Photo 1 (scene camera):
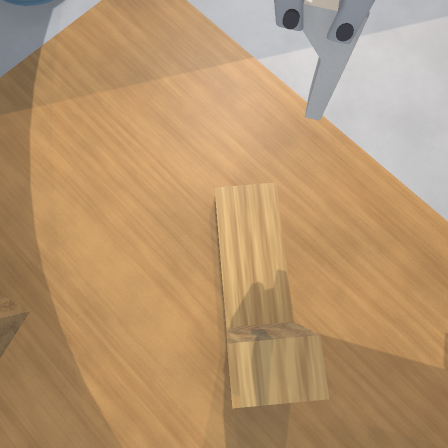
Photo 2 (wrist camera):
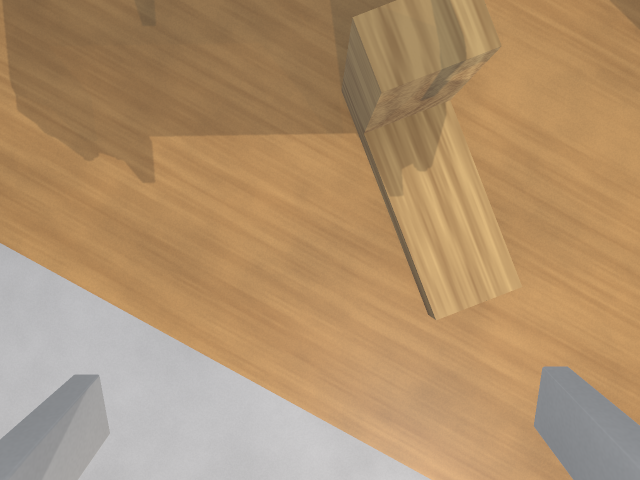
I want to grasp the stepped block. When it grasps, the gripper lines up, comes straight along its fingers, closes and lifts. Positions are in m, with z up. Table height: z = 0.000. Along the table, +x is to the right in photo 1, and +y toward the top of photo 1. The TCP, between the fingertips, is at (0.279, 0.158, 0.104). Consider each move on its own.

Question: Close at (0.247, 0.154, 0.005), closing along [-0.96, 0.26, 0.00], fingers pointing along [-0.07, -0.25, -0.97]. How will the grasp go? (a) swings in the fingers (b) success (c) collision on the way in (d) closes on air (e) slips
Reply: c

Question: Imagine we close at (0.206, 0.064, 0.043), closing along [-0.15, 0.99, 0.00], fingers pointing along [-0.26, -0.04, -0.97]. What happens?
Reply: It's held firmly, and lifts cleanly.

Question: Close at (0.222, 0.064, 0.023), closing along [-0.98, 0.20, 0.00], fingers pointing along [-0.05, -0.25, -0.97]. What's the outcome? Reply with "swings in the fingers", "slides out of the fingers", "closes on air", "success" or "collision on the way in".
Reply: success

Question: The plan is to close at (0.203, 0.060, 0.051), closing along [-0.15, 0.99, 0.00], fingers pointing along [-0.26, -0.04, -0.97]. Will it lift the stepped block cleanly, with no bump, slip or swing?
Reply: Yes

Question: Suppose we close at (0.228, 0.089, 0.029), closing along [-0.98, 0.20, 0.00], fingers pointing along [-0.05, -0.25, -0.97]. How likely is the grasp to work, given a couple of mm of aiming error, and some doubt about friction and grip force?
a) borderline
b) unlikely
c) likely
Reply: b

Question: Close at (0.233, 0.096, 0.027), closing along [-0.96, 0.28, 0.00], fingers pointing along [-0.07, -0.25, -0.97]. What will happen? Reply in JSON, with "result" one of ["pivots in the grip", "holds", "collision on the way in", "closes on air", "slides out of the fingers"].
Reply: {"result": "closes on air"}

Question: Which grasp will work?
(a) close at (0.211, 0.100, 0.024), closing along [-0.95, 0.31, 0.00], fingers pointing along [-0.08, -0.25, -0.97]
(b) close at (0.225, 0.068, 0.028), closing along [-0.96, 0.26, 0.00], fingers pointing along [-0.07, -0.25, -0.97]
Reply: (b)

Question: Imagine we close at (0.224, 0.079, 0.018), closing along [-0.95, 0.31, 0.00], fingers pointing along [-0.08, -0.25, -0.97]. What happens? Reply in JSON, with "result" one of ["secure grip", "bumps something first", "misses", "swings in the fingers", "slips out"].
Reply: {"result": "slips out"}

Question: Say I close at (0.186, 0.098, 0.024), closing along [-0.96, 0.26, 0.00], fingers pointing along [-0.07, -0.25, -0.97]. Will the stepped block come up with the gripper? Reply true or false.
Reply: false

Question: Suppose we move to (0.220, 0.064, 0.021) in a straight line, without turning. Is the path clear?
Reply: Yes

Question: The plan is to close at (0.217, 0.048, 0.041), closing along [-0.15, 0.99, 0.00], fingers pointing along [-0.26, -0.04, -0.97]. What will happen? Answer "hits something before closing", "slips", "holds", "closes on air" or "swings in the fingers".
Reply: holds

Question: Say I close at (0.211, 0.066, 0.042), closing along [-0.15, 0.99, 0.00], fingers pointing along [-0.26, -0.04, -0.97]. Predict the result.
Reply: It's held firmly, and lifts cleanly.
